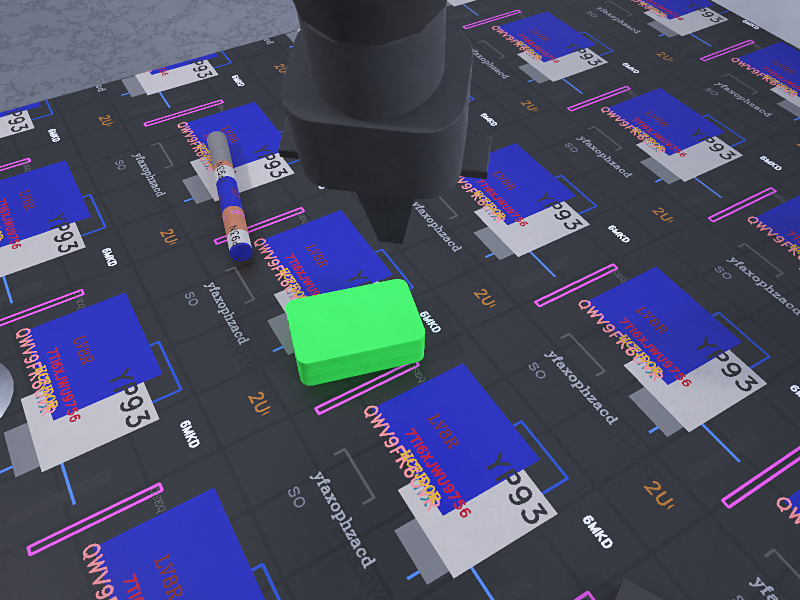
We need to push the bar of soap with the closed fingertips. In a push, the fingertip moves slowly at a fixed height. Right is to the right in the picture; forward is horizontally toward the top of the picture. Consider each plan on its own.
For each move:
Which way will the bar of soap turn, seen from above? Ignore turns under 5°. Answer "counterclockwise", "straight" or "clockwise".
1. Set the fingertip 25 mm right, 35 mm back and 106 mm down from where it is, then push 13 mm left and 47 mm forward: counterclockwise
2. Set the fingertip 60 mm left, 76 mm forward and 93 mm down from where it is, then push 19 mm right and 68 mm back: counterclockwise
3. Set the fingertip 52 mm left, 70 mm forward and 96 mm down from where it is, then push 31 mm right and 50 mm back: clockwise
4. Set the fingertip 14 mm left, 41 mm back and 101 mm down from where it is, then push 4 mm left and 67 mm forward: counterclockwise
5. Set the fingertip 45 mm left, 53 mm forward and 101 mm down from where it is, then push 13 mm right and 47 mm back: counterclockwise
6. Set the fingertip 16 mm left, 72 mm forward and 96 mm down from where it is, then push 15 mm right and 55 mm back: clockwise
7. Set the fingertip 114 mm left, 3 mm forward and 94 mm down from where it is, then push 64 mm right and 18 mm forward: clockwise
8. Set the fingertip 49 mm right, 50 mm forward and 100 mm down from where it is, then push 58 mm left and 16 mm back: counterclockwise
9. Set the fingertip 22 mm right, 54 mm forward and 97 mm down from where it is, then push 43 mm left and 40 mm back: straight
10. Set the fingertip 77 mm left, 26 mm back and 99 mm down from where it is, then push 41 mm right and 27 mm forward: straight
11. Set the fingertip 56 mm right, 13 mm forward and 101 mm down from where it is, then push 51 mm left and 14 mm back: clockwise
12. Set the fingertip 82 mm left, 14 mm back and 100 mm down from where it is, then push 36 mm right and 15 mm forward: straight
